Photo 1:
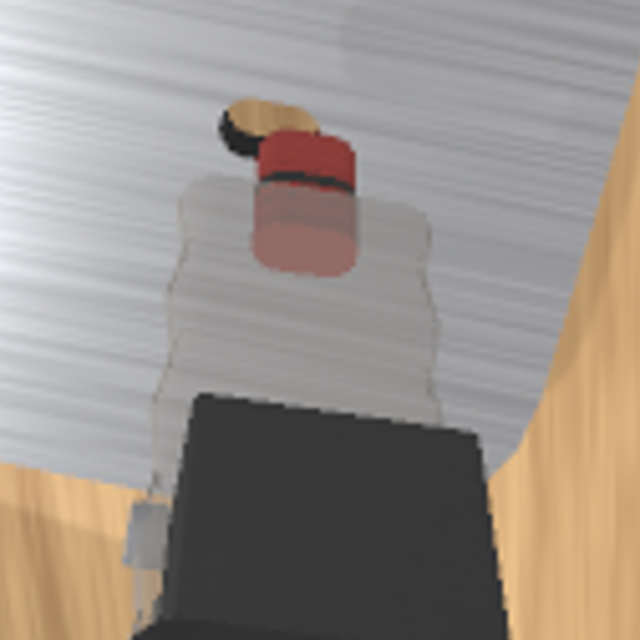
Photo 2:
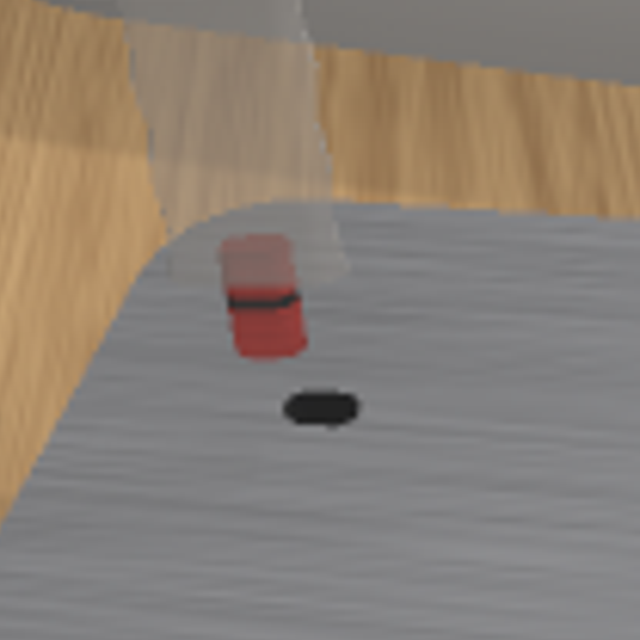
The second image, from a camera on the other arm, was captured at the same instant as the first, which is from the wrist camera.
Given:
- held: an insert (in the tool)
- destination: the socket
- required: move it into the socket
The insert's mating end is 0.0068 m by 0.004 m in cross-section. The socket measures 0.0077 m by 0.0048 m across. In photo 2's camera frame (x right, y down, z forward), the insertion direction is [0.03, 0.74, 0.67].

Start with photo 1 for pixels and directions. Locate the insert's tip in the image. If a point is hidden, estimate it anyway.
[307, 154]
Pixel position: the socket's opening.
[270, 132]
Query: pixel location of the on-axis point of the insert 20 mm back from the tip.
[302, 348]
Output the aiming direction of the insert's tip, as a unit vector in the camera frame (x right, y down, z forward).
[0.04, -0.61, 0.79]
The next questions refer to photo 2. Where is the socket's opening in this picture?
[322, 408]
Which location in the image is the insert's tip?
[272, 349]
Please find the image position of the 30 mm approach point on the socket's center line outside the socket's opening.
[271, 154]
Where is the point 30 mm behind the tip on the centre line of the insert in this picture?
[216, 37]
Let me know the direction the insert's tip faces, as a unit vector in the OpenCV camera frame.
[0.07, 0.89, 0.44]
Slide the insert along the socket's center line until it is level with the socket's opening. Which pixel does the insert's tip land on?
[287, 421]
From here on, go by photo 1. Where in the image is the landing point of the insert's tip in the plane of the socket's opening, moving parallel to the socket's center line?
[312, 113]
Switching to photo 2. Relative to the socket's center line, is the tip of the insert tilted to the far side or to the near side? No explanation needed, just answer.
Near side
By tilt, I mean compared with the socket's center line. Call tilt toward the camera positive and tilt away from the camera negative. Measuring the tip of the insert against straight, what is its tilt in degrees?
+16°
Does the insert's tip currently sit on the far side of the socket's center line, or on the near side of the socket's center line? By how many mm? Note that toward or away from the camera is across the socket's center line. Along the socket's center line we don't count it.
Near side, 0.9 mm
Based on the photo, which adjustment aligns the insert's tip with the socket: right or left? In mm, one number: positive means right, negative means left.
3.5
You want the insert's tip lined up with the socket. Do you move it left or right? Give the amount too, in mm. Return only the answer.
Right, 3.5 mm
